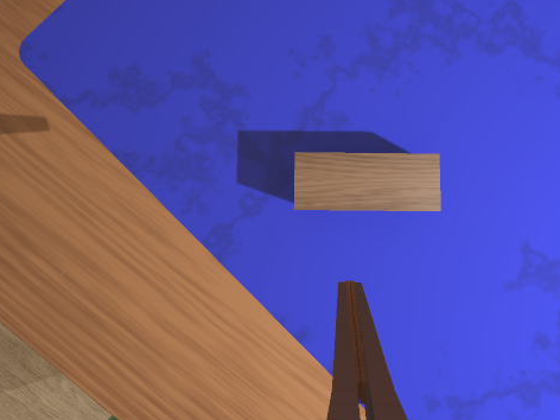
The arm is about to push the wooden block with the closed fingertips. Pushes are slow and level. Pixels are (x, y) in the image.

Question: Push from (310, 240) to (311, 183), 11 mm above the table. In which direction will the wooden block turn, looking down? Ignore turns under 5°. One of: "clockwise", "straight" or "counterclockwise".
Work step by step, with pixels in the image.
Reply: In the image, it goes mostly up.
The center of mass is at (362, 181).
The push's line passes left of the center of mass.
Pushing up, left of the center of mass, turns it clockwise.
Answer: clockwise
